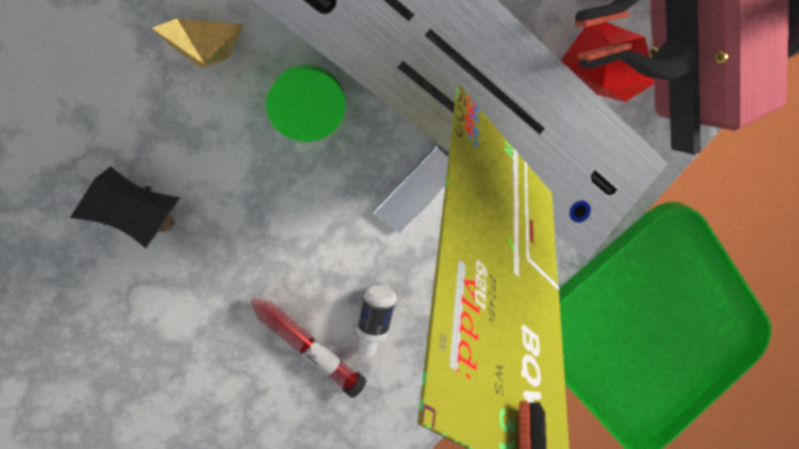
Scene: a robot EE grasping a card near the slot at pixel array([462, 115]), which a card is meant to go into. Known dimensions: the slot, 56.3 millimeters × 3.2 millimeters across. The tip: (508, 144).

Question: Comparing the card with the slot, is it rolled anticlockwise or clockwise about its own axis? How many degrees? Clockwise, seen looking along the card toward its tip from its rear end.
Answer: clockwise, 12°

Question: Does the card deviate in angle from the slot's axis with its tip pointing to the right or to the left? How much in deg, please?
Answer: right, 15°

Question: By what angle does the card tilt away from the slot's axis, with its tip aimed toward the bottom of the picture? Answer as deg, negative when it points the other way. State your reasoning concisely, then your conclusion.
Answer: Tip at (508, 144)
50 mm back along its center line: (507, 293)
If it were straight, that would be at (573, 202)
The difference has a component of 100.0 px toward the bottom of the picture
At about 4.02 px/mm, that's 100.0 / 4.02 = 24.9 mm
Its rear end leans asin(24.9 / 50) = 30° that way, so its tip points toward the top of the picture
Final answer: -30

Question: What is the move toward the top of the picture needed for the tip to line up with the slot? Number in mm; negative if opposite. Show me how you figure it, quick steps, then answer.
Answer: Tip at (508, 144), slot at (462, 115)
Gap along the axis ≈ 32.0 mm
Pushed straight in, it lands at (483, 121)
Its miss has a component of 7.8 px toward the bottom of the picture
Scale that way ≈ 2.73 px/mm
Offset = 7.8 / 2.73 = 2.9 mm
Final answer: 2.9
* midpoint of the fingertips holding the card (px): (508, 405)
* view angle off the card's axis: 45°
